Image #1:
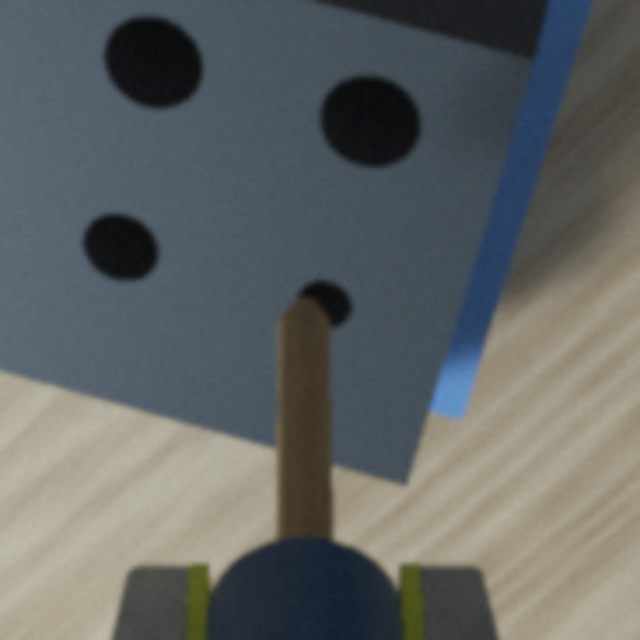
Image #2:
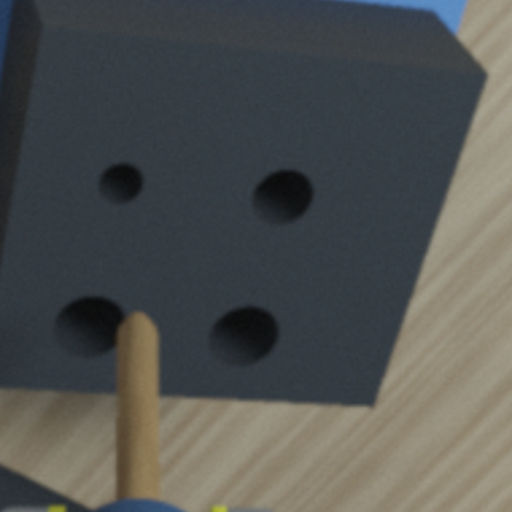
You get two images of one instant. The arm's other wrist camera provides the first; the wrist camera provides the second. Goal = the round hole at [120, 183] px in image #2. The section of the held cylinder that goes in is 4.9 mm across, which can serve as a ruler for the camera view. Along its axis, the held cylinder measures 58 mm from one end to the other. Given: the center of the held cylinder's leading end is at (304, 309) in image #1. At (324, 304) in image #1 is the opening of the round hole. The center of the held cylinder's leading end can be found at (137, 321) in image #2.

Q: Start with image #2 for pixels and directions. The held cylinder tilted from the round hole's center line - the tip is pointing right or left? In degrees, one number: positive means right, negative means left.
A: 10
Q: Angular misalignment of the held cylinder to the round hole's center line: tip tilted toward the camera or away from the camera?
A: Away
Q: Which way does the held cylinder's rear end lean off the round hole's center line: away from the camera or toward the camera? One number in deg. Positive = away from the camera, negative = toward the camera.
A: -4
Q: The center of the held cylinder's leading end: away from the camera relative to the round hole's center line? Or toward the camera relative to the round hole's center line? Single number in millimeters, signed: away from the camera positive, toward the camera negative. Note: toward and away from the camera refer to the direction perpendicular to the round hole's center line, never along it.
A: 9.5
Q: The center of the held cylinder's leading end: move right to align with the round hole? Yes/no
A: Yes
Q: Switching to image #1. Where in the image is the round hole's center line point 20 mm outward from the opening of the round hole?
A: (287, 412)
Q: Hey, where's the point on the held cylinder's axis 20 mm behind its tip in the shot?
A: (304, 432)
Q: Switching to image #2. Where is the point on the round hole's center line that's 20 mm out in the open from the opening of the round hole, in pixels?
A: (151, 263)
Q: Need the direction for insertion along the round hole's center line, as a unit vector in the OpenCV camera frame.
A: [-0.17, -0.57, 0.80]
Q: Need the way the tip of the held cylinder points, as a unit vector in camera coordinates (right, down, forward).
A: [0.02, -0.58, 0.82]
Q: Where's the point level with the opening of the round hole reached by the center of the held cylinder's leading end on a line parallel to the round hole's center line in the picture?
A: (113, 251)
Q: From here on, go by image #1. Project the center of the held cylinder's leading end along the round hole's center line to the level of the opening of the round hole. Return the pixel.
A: (335, 221)
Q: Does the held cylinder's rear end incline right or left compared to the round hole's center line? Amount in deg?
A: Right, 11 degrees
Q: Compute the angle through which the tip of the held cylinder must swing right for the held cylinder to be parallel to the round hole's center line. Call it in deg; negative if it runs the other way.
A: 11
